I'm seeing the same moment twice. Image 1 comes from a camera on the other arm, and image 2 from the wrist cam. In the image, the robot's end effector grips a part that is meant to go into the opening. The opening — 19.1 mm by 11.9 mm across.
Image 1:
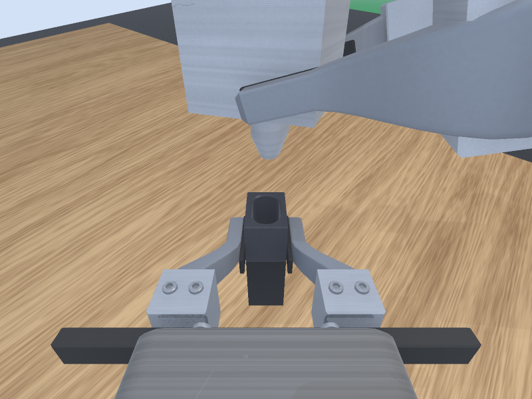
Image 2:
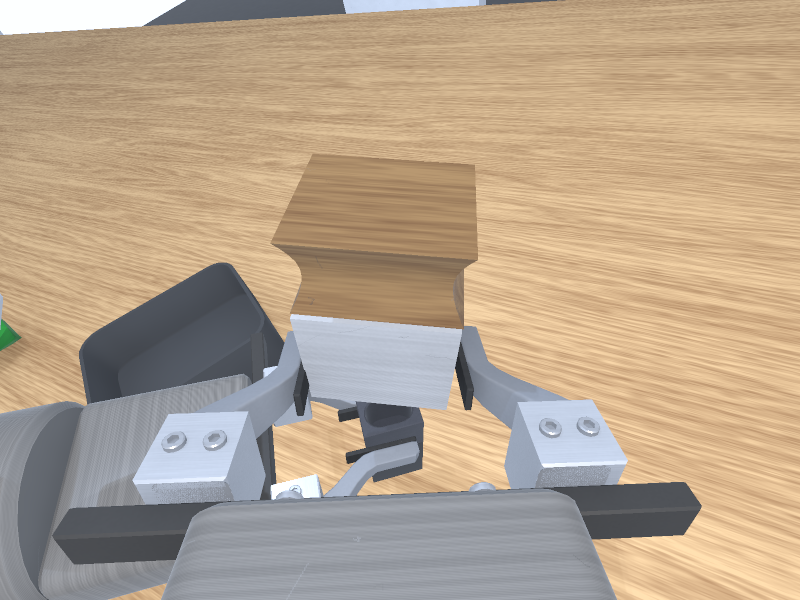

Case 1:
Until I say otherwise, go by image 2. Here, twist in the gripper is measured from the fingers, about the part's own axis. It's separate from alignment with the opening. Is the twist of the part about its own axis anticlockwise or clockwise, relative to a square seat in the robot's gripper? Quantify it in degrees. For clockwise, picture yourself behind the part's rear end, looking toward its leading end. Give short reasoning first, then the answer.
Across its leading end, its midline runs from (373, 379) to (400, 382)
Square in the fingers, that would run from (373, 381) to (400, 380)
So it's rolled about 8° clockwise
Answer: clockwise, 8 degrees
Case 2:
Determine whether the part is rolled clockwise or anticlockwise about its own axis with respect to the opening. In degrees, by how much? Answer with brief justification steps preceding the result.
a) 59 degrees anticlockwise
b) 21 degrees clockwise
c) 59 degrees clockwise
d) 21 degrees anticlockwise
Across its leading end, its midline runs from (373, 379) to (400, 382)
Matched to the opening, that would run from (373, 384) to (399, 378)
So it's rolled about 21° clockwise
Answer: b
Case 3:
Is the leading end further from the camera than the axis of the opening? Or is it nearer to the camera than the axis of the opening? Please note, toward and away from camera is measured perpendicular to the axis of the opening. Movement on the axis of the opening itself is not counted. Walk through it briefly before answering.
Image 2: leading end at (386, 381), opening at (388, 410)
Image 1: leading end at (270, 153), opening at (266, 208)
Let g be the gap along the axis, d the offset away from image 2's camera, and s the offset to the right in image 2
s ≈ 0.3 mm
In image 2 it looks 9.9 mm out along the axis: 0.45 g + 0.89 d = 9.9
In image 1 it looks 20.0 mm out along the axis: 0.79 g + 0.09 d + 0.61 s = 20.0
Solving: g = 25.3 mm, d = -1.7 mm
Answer: nearer
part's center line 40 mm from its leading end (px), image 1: (271, 26)
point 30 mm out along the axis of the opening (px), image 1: (266, 142)
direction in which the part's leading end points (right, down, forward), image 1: [0.00, 0.83, 0.55]
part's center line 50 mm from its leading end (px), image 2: (385, 282)
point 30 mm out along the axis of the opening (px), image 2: (384, 370)
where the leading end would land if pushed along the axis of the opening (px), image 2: (390, 413)
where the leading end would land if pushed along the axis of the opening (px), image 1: (270, 208)
